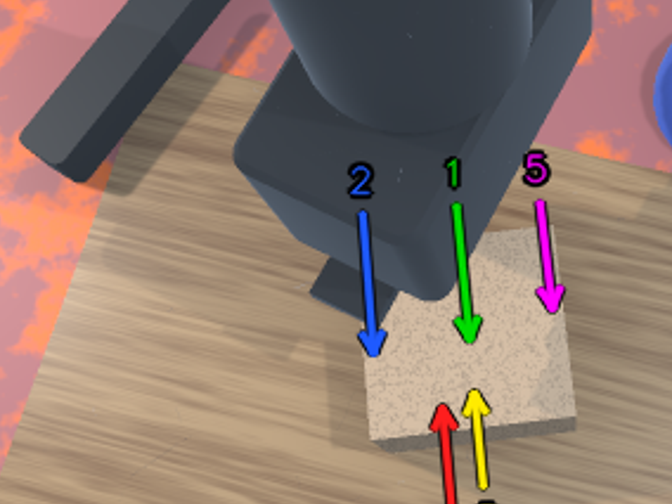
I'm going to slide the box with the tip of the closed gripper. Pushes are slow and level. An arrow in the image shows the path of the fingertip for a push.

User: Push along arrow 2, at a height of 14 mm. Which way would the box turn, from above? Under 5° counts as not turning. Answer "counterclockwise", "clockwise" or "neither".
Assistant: counterclockwise
